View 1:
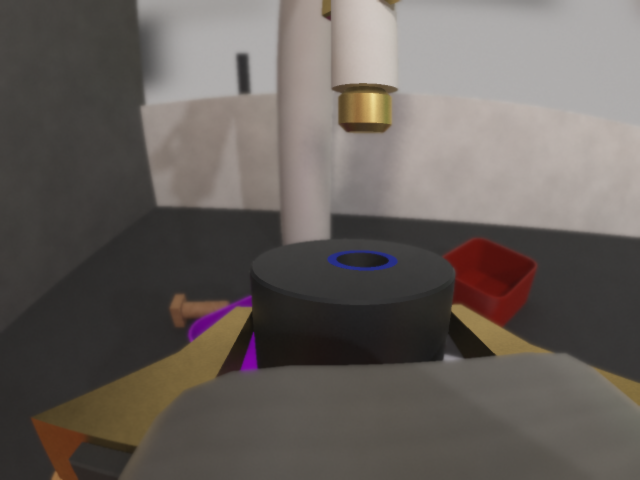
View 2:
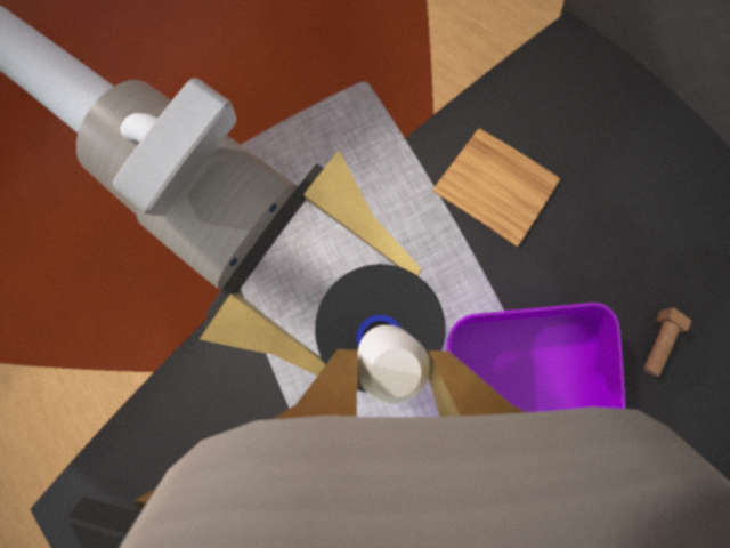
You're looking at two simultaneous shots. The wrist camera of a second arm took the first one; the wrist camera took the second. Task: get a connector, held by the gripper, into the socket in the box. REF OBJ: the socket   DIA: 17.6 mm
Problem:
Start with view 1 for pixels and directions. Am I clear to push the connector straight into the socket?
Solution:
Yes. It's lined up and straight, so slide it straight in.
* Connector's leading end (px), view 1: (365, 132)
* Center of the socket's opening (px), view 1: (362, 259)
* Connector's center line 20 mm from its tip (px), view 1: (364, 71)
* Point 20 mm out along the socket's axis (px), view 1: (364, 199)
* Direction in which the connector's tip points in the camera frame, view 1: [0.00, 0.97, 0.24]
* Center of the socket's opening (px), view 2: (379, 338)
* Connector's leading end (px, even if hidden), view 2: (384, 348)
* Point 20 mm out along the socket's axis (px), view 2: (382, 342)
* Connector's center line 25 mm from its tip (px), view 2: (389, 357)
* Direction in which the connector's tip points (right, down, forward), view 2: [-0.01, 0.05, 1.00]
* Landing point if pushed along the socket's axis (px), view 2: (379, 338)
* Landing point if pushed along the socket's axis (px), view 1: (362, 259)
